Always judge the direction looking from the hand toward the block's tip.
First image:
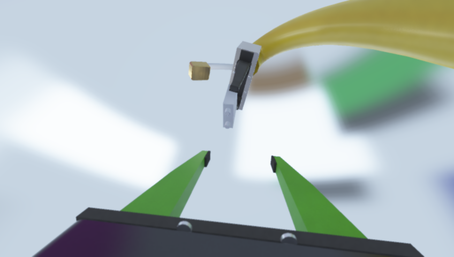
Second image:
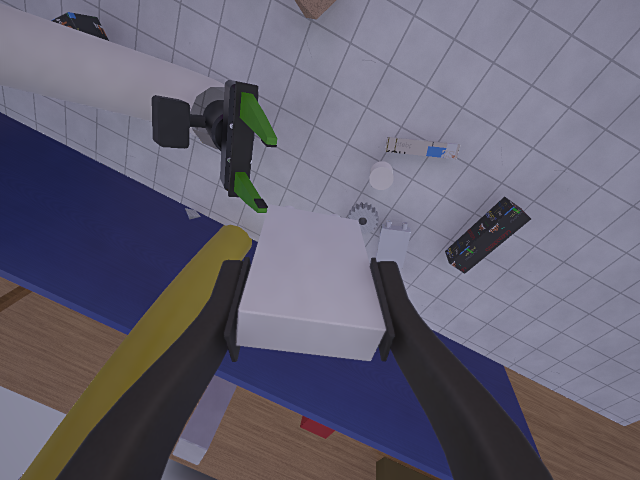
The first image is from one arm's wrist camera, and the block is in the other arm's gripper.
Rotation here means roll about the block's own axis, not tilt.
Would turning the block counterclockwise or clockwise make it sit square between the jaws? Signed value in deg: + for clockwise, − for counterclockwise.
-11
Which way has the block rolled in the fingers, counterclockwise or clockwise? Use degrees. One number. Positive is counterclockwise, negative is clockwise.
-11
